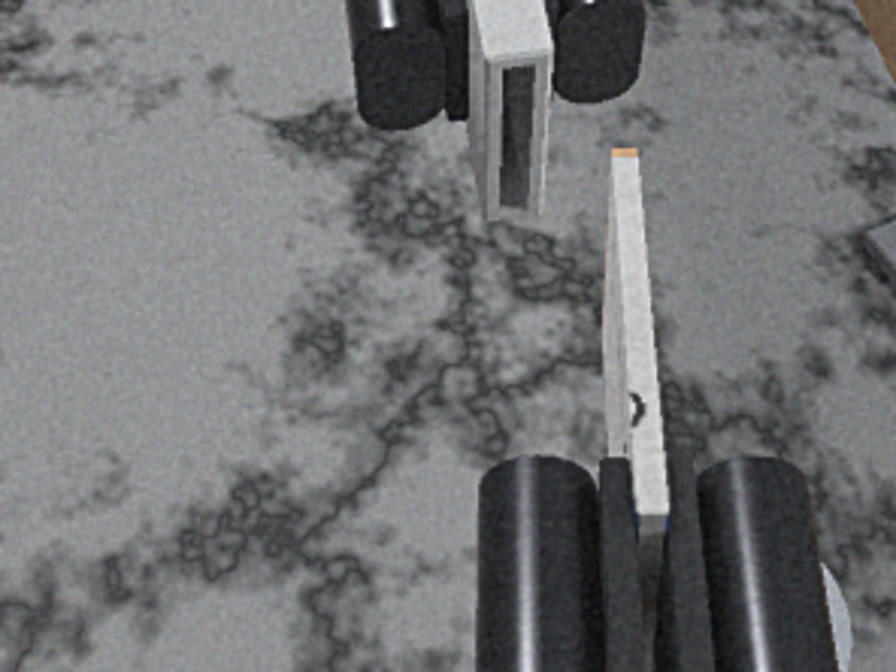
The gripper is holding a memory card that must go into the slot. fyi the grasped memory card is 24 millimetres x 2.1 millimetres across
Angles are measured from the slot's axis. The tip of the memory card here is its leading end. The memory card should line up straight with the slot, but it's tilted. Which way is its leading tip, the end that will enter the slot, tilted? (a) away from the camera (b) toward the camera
a
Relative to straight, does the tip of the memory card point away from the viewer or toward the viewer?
away
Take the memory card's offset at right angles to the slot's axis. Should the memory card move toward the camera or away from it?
toward
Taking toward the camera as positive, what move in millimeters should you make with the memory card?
2.0 mm
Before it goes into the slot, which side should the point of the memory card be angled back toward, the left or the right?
It should be angled back toward the left.
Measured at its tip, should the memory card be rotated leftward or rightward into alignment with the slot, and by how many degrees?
Leftward, 8°
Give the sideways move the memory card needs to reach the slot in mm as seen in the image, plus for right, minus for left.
-7.0 mm
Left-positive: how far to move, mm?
7.0 mm
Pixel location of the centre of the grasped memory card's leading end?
(618, 241)
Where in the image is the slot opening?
(516, 143)
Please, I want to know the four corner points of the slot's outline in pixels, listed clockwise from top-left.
(502, 68), (535, 64), (528, 210), (498, 214)
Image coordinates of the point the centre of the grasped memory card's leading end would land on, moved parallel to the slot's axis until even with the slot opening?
(593, 137)
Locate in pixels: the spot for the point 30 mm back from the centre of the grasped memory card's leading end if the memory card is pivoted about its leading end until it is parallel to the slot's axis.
(706, 608)
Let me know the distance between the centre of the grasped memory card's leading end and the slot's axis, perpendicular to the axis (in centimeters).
0.73 cm
